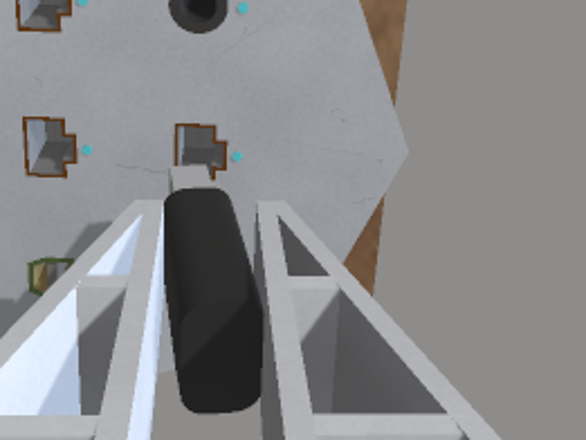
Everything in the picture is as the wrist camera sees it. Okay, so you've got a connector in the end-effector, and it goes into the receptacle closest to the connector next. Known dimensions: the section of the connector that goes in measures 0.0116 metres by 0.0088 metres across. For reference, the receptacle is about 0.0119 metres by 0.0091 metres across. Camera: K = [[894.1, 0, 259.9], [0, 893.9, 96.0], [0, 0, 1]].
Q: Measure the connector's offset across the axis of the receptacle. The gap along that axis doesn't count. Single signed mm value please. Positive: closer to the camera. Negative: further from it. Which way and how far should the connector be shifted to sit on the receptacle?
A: -1.4

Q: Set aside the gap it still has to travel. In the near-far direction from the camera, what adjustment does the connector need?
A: Move it farther from the camera.

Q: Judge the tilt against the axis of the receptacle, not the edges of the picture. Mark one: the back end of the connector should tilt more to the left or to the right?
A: left

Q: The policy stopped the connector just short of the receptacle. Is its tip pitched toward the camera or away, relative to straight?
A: Its tip is pitched away from the camera.

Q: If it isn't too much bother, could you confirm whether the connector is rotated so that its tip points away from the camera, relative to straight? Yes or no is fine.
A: Yes
